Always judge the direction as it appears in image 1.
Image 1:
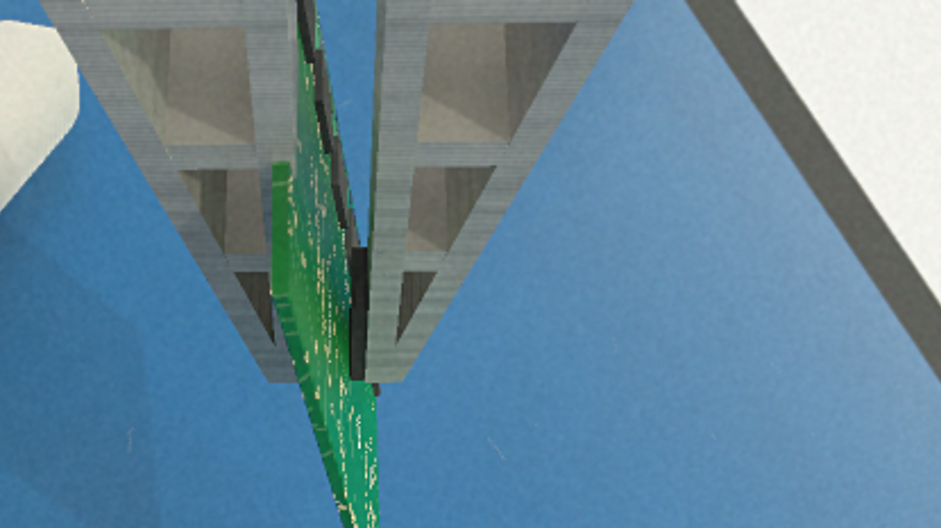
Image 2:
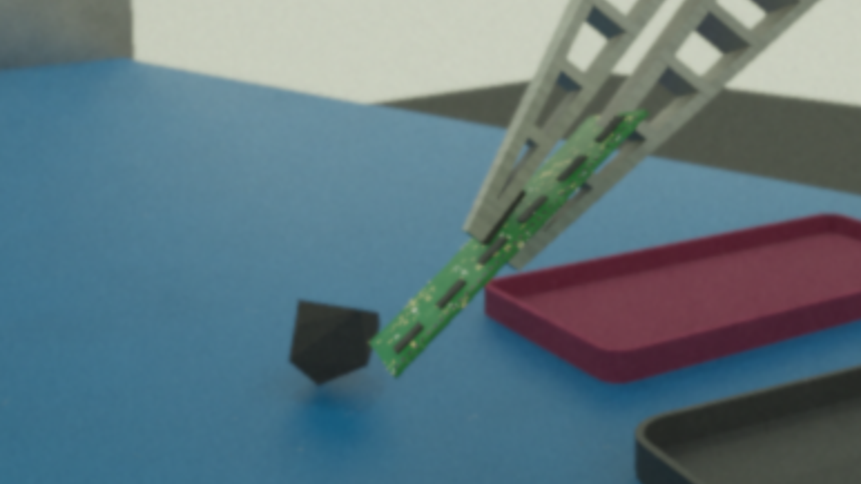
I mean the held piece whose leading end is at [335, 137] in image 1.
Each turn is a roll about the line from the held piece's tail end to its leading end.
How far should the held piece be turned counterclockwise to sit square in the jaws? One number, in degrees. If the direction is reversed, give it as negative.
-8
